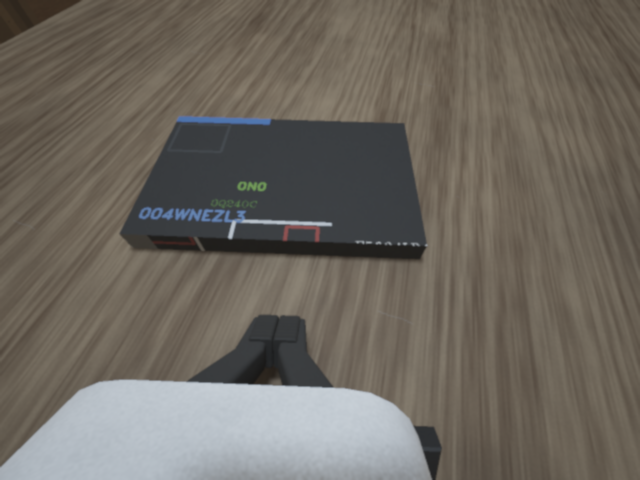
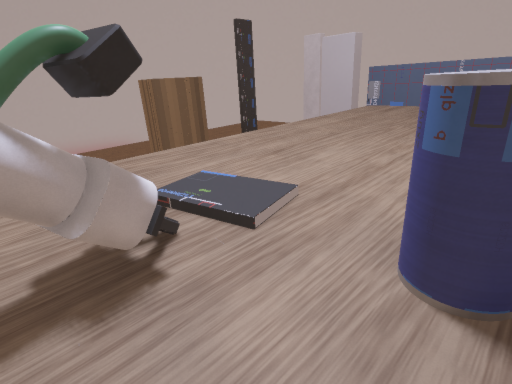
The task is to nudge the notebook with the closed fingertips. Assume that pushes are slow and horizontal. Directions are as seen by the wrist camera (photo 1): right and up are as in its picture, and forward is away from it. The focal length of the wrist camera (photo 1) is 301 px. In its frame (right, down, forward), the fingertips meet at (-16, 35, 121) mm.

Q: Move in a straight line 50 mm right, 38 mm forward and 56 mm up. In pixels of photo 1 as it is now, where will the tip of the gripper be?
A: (384, 201)

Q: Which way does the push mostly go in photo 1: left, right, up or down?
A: up

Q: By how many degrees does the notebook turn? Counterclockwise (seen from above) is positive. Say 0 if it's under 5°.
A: 22

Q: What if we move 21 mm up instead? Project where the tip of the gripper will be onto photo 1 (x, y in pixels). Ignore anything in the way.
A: (279, 276)
